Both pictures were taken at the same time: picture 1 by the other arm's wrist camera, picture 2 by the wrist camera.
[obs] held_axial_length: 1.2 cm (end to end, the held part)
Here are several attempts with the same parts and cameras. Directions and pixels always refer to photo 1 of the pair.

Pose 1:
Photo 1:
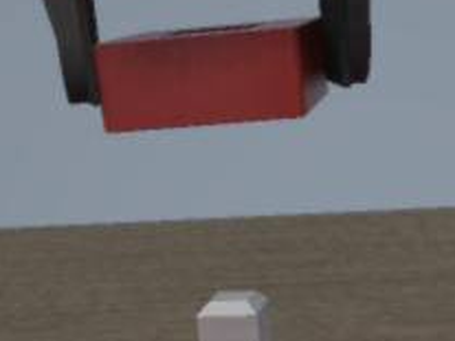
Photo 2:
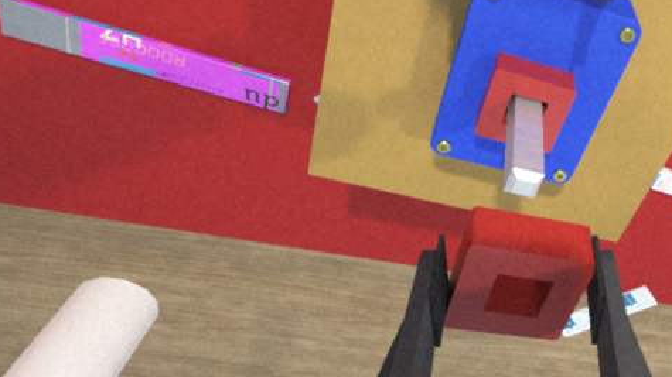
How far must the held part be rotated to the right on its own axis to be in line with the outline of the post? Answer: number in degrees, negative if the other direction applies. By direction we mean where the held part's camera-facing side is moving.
-2

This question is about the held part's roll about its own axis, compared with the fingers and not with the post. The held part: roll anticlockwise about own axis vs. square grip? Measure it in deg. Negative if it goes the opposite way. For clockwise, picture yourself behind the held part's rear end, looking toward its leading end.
-15

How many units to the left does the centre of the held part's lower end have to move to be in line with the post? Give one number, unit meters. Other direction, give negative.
0.0016

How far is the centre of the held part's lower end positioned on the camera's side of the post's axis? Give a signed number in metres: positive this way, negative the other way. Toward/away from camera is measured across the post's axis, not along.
0.0041
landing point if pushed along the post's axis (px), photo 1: (242, 301)

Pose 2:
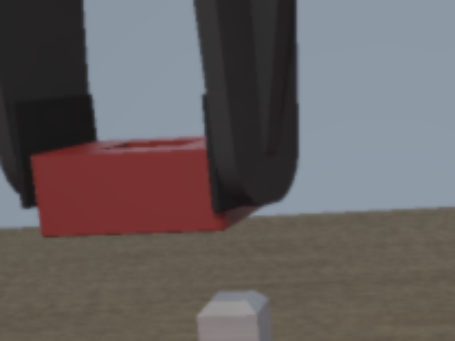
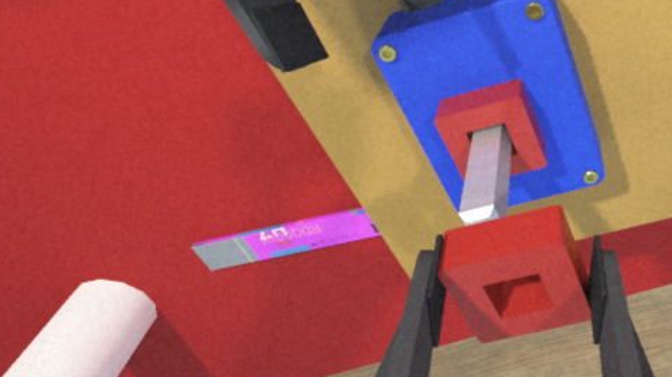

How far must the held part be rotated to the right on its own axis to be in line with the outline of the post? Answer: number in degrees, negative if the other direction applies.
1

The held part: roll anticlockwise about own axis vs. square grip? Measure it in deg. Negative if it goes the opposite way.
18

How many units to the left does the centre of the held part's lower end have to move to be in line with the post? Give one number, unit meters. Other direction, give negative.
-0.0102

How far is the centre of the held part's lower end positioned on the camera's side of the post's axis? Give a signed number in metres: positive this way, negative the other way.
-0.0041
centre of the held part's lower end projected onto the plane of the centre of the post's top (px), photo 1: (170, 296)

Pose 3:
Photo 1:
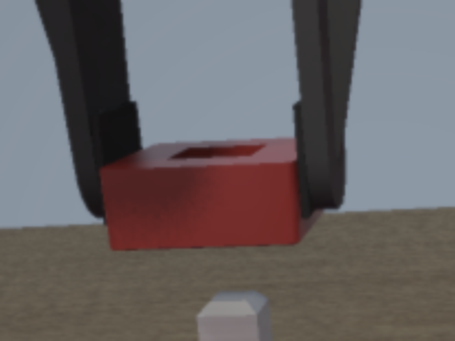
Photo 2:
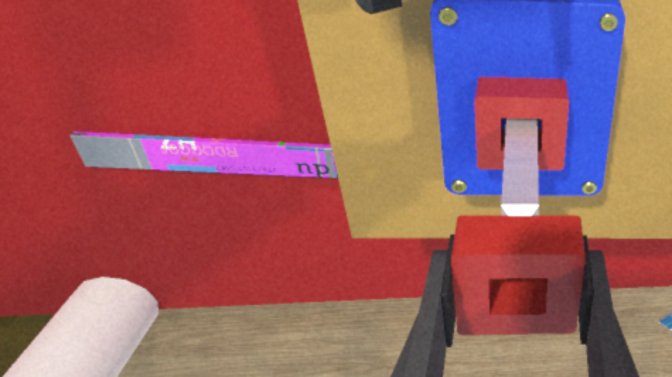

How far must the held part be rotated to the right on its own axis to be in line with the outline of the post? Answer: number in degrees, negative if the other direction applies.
0

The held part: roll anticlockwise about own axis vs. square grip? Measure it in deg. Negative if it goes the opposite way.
0

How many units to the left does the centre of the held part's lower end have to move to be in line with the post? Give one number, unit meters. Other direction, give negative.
0.0000

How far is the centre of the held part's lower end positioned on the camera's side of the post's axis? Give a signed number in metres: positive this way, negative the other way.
0.0000
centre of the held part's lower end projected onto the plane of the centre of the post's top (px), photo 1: (232, 296)

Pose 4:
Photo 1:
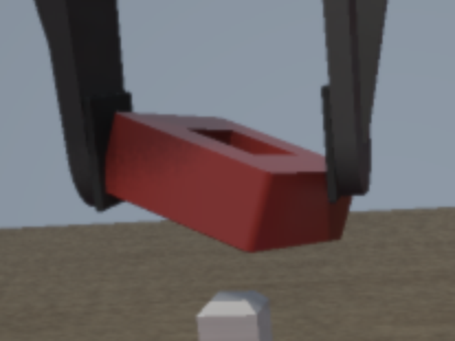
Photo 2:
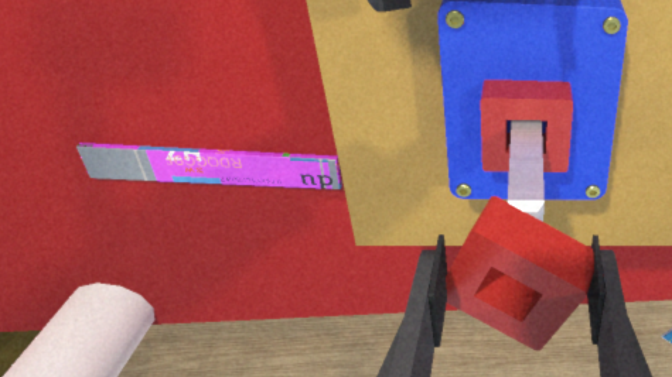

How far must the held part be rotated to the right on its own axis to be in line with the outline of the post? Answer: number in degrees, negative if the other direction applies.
21

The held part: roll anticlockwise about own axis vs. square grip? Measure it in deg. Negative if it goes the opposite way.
-21

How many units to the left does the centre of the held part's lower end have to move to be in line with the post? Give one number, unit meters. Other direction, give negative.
0.0000

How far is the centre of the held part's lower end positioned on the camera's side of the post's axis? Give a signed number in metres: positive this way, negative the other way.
-0.0001
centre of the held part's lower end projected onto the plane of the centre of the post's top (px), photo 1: (232, 295)
